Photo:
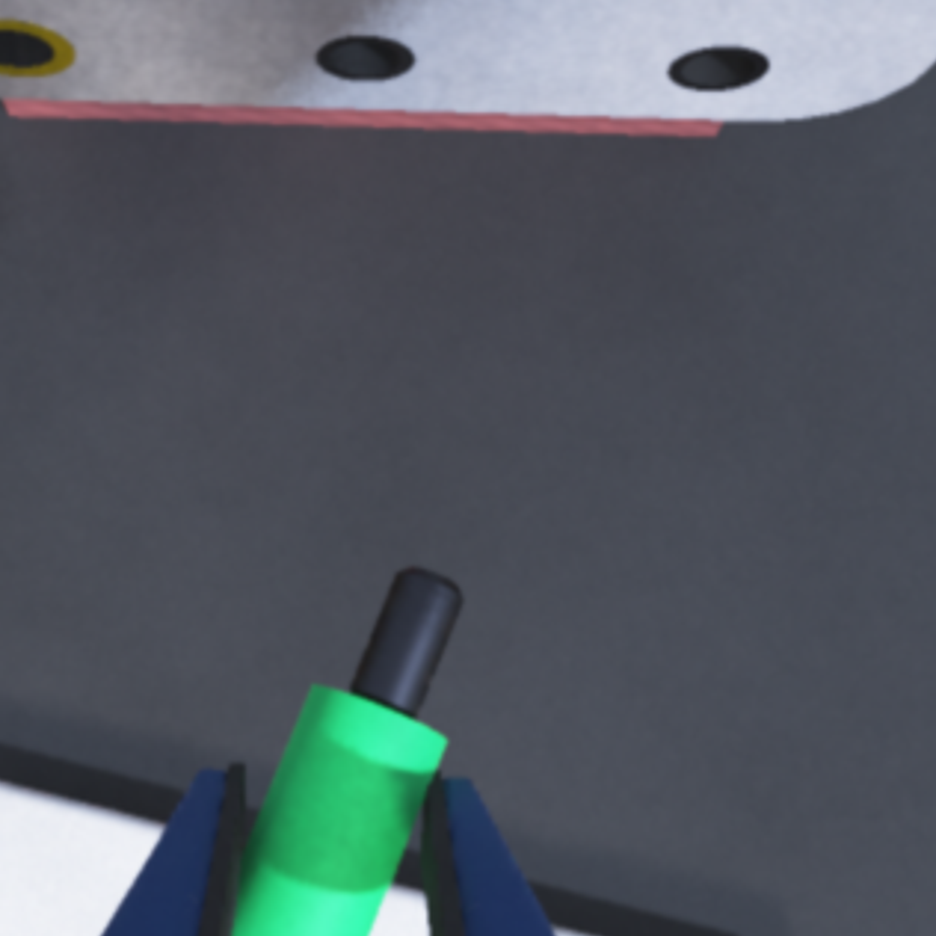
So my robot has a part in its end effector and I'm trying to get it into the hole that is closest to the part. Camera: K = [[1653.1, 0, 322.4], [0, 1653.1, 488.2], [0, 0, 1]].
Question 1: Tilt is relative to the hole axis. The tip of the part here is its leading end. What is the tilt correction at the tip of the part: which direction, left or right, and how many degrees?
Left, 21°
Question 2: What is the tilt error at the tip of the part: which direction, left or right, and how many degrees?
Right, 21°
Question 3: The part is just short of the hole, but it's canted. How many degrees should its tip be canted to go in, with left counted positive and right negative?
+21°
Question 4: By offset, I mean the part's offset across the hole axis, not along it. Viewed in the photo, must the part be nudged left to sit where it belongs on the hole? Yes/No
Yes
